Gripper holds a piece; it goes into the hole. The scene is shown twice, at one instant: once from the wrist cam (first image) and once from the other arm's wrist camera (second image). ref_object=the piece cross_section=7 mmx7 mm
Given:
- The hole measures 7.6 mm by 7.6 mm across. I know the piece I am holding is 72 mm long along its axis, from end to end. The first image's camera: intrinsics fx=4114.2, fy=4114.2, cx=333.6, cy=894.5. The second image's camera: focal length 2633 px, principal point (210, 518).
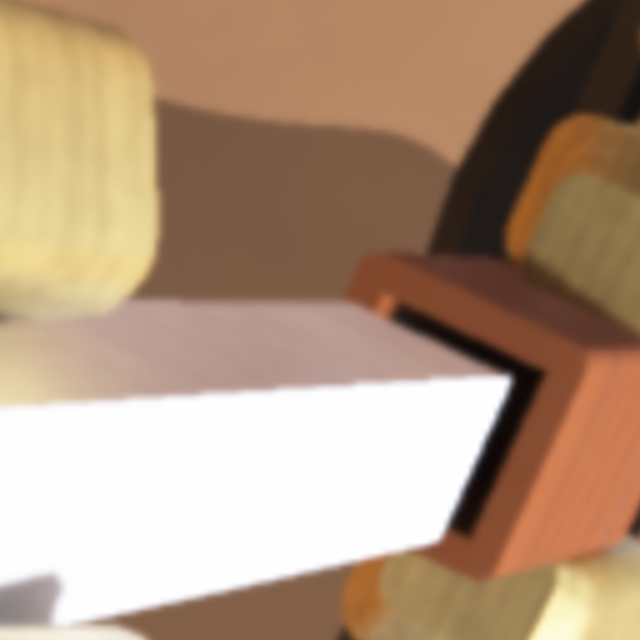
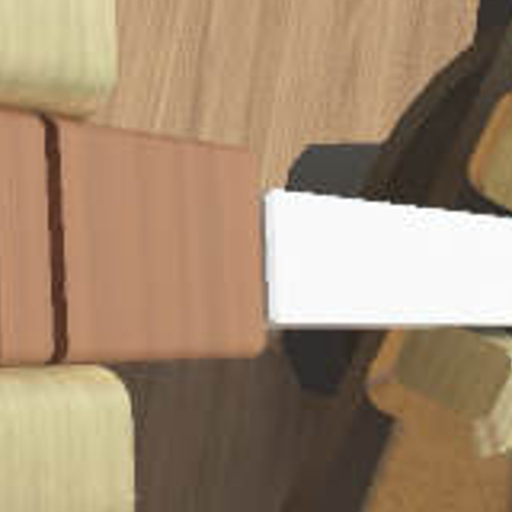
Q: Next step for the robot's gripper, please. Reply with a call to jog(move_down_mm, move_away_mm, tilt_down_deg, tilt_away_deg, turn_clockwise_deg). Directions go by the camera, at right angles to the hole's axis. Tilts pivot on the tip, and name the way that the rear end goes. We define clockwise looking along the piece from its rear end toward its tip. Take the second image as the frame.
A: jog(0.0, 0.2, 0, 0, 0)

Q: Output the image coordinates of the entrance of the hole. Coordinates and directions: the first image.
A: (427, 416)

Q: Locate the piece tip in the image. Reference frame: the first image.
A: (397, 421)

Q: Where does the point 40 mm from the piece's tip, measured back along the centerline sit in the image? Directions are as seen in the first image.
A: (83, 452)

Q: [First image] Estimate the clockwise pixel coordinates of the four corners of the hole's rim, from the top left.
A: (383, 293), (547, 371), (470, 539), (309, 461)

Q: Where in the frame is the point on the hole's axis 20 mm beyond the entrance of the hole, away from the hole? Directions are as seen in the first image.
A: (299, 428)

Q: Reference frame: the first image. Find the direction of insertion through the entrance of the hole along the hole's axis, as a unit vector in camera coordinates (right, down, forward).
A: [0.26, -0.13, 0.96]

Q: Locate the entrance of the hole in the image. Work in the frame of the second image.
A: (164, 257)

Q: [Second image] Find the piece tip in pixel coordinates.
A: (211, 260)

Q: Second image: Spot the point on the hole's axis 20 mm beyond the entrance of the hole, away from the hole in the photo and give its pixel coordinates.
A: (305, 265)

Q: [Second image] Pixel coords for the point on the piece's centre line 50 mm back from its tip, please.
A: (492, 275)

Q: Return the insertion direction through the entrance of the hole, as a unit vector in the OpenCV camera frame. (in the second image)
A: [-0.39, 0.07, -0.92]

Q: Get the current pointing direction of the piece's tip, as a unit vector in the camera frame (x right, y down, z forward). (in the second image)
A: [-0.39, 0.07, -0.92]

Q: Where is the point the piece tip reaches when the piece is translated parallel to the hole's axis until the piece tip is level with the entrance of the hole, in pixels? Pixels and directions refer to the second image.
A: (167, 257)

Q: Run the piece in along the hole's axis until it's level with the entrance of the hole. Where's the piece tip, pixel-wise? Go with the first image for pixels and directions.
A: (430, 418)

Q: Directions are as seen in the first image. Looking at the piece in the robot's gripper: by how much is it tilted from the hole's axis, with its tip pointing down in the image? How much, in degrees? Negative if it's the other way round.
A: 0
